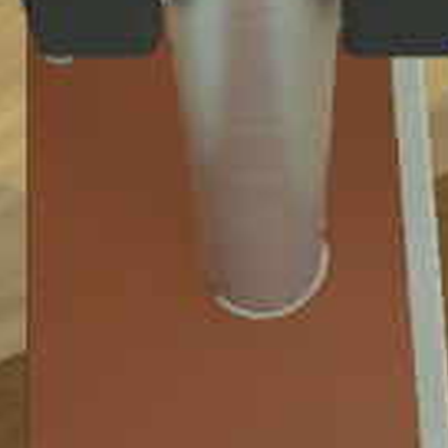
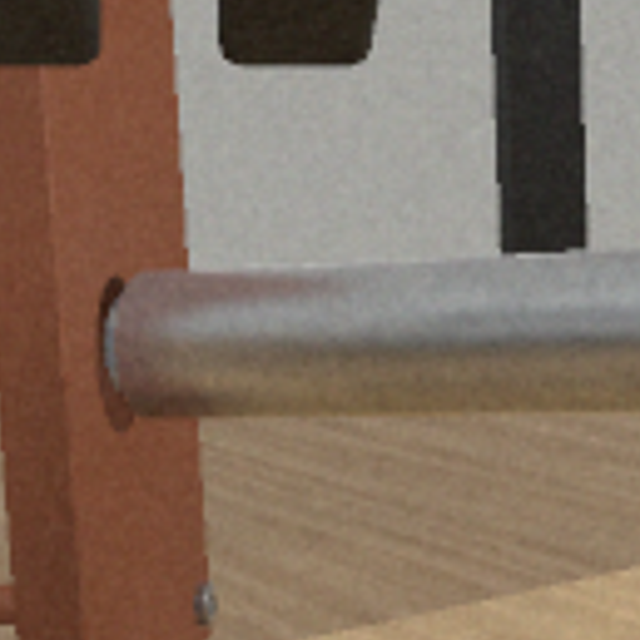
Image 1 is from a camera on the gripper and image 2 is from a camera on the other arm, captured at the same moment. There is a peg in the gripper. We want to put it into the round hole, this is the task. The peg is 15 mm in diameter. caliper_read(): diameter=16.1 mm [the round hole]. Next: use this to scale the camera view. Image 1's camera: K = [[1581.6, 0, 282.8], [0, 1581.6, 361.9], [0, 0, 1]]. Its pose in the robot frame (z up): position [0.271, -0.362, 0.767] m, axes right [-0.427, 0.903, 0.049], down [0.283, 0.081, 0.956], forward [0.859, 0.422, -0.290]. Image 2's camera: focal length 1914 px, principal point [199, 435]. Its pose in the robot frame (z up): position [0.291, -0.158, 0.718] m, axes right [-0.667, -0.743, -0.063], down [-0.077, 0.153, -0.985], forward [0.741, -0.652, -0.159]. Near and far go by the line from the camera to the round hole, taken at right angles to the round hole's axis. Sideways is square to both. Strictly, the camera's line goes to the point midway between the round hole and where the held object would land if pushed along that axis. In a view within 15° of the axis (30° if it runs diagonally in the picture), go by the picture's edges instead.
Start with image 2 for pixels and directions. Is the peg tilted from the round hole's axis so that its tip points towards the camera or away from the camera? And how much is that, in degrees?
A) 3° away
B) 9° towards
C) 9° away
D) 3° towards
C
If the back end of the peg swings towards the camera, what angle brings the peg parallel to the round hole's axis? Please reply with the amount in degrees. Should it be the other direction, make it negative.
-9
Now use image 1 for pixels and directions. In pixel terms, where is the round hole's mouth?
[265, 258]
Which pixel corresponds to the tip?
[262, 261]
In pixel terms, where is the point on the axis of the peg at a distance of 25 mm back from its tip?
[259, 185]
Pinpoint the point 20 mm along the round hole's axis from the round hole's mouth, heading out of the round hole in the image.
[235, 199]
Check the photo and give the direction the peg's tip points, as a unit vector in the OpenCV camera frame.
[0.00, 0.28, 0.96]
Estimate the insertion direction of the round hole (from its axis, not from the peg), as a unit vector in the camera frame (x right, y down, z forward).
[0.16, 0.28, 0.95]
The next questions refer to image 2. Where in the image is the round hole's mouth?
[119, 355]
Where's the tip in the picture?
[128, 346]
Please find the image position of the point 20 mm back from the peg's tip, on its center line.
[314, 340]
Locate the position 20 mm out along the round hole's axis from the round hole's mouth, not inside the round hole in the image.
[312, 348]
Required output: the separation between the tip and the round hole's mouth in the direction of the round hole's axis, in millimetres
1.0
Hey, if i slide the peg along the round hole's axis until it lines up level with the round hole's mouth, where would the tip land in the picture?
[119, 346]
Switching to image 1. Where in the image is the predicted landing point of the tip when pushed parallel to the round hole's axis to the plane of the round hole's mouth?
[263, 264]
